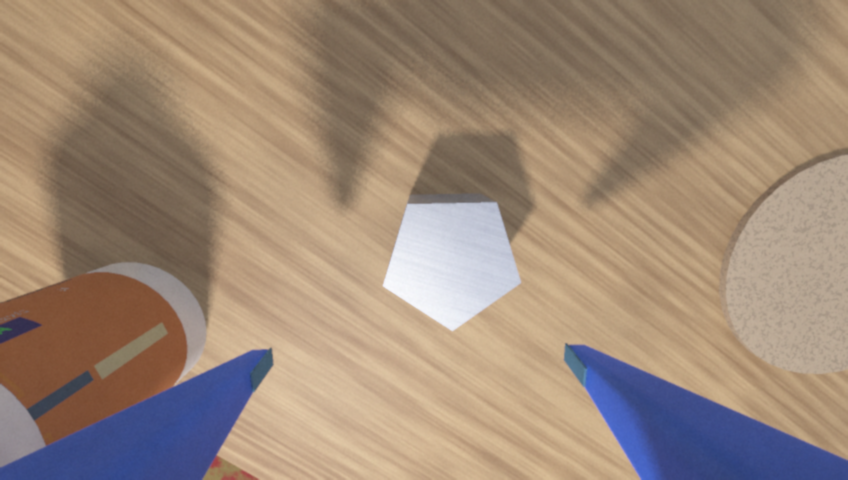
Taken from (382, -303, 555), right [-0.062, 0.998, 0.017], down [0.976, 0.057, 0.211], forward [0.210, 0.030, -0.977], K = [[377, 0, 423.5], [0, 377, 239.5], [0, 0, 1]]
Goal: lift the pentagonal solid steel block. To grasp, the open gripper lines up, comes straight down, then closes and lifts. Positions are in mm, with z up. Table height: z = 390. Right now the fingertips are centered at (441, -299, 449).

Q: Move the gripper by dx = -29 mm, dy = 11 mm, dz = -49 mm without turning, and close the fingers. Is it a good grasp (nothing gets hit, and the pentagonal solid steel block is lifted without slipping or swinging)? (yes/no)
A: yes
